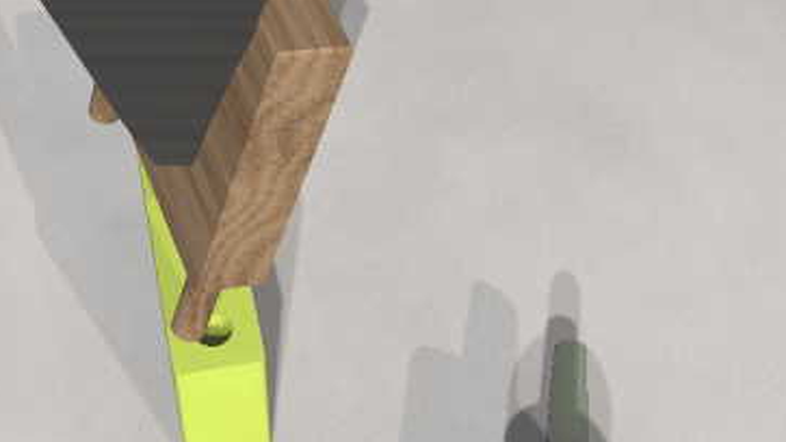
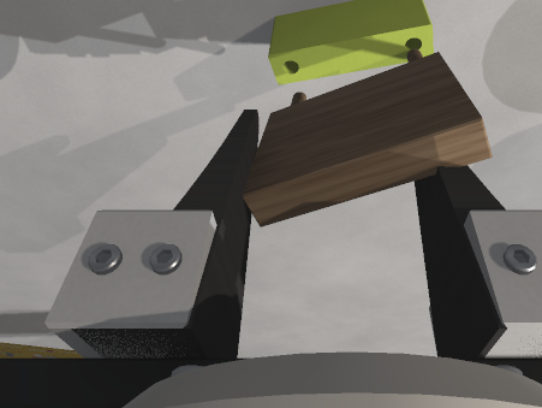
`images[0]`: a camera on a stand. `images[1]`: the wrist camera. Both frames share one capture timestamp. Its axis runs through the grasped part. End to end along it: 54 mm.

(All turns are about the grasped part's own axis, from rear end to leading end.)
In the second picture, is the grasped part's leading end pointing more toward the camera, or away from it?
away
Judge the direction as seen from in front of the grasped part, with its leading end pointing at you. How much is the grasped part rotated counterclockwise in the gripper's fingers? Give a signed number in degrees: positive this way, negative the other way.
-22
